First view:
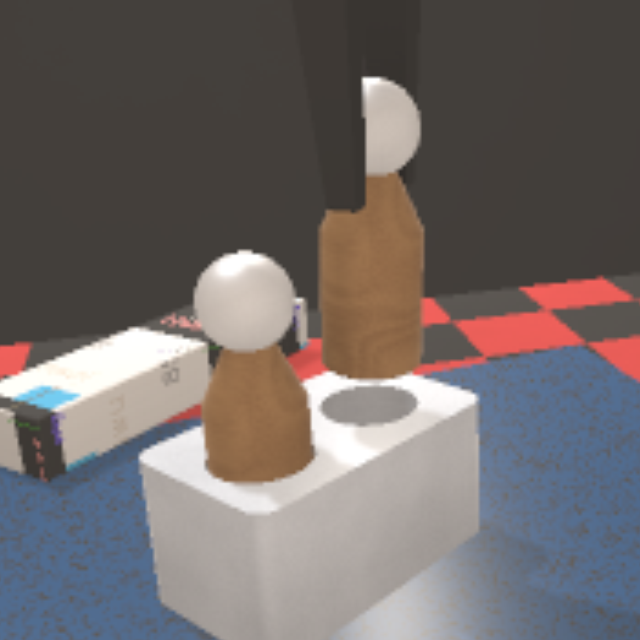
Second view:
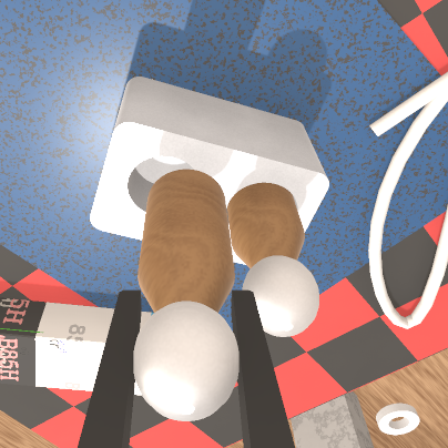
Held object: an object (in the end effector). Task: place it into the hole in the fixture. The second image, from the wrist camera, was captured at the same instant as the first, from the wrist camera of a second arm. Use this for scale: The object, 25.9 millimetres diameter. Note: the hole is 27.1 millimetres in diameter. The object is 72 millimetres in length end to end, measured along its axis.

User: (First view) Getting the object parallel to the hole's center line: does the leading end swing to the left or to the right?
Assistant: right
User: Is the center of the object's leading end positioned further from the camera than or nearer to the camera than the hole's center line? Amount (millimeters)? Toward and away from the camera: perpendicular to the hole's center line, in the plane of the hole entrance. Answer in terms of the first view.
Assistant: nearer, 10 mm
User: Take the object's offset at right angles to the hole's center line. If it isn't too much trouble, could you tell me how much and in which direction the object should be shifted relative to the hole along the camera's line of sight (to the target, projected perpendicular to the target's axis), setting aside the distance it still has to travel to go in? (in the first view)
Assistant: 10 mm away from the camera
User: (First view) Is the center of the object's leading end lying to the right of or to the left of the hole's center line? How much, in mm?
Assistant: right, 1 mm
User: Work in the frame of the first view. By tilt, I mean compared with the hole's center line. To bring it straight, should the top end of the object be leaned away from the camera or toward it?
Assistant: Lean it 2 degrees away from the camera.
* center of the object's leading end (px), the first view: [371, 361]
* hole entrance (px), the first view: [369, 404]
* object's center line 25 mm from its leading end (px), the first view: [371, 269]
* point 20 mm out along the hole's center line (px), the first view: [365, 336]
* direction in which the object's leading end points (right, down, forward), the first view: [-0.03, 0.93, 0.36]
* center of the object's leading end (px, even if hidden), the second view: [186, 202]
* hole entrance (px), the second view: [164, 187]
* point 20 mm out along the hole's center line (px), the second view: [161, 222]
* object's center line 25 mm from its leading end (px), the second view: [186, 251]
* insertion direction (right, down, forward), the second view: [0.00, -0.45, 0.89]
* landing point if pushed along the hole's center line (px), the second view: [186, 173]
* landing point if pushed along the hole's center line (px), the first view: [375, 419]
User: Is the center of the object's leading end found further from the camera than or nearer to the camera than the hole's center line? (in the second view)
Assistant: nearer
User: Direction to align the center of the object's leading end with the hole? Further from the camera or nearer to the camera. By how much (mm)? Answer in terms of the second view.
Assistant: further, 6 mm
